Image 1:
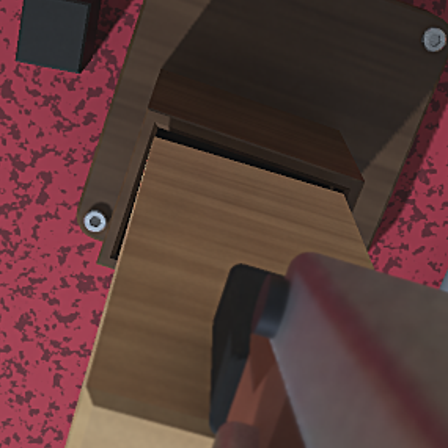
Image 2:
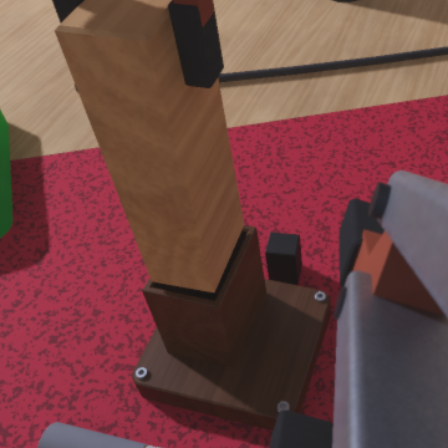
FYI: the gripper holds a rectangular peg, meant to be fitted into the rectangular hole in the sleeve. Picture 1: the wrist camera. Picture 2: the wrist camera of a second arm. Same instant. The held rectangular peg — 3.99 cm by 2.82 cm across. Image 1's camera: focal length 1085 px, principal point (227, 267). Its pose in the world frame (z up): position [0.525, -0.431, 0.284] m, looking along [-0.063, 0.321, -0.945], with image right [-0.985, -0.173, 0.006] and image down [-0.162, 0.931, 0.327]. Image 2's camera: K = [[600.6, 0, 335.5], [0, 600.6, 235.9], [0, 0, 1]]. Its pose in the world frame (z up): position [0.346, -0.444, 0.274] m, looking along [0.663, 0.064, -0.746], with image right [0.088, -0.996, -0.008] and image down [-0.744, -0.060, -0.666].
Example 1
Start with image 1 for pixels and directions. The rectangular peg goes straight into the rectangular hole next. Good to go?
Yes. It's lined up and straight, so push it straight in.
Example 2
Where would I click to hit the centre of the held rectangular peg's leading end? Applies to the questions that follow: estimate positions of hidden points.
(228, 227)
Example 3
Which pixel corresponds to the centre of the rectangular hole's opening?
(228, 223)
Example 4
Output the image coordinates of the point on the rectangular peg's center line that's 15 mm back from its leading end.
(229, 250)
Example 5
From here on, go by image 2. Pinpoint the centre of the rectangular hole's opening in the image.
(201, 257)
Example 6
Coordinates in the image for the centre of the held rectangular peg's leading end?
(200, 253)
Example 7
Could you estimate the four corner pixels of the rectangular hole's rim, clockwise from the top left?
(190, 219), (247, 230), (214, 299), (152, 286)
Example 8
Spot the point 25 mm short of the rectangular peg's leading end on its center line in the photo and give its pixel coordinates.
(189, 214)
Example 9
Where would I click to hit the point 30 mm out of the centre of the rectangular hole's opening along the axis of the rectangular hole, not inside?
(188, 210)
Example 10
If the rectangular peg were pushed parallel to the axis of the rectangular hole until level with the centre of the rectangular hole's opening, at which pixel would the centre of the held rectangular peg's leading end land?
(201, 257)
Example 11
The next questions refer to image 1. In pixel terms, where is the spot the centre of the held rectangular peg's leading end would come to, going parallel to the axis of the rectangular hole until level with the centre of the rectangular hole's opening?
(228, 224)
